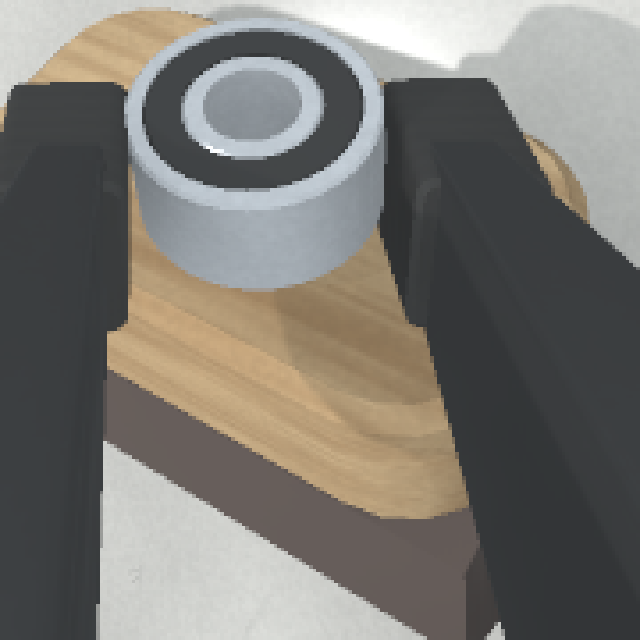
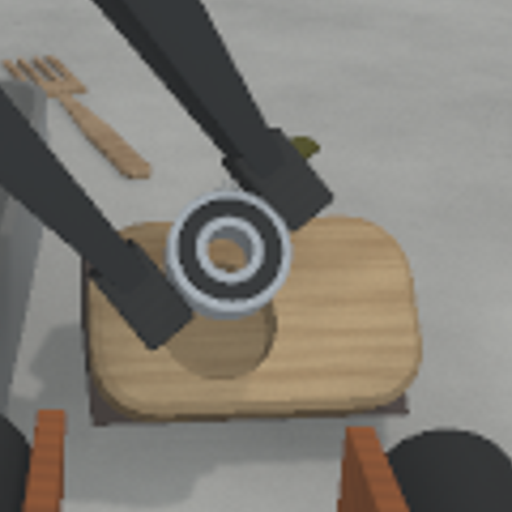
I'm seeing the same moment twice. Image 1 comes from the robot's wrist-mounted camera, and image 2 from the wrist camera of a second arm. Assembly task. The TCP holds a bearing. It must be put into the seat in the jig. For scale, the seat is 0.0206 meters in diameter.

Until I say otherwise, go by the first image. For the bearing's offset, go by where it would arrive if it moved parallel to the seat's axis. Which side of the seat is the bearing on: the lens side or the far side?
the lens side
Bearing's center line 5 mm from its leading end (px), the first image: (256, 144)
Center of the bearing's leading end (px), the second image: (223, 261)

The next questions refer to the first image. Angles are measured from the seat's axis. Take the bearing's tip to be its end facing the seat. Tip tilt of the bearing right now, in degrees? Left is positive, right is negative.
+3°

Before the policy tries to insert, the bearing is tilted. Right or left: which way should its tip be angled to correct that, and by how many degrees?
Right, 3 degrees
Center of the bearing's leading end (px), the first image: (260, 186)
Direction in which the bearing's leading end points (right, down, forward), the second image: [0.02, 0.32, 0.95]
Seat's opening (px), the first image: (323, 188)
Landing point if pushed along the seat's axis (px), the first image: (272, 254)
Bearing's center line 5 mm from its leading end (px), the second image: (226, 255)
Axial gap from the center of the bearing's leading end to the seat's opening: 9.1 mm
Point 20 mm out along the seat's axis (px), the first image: (302, 25)
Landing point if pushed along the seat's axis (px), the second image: (215, 272)
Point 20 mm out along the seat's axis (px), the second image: (236, 296)
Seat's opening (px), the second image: (217, 319)
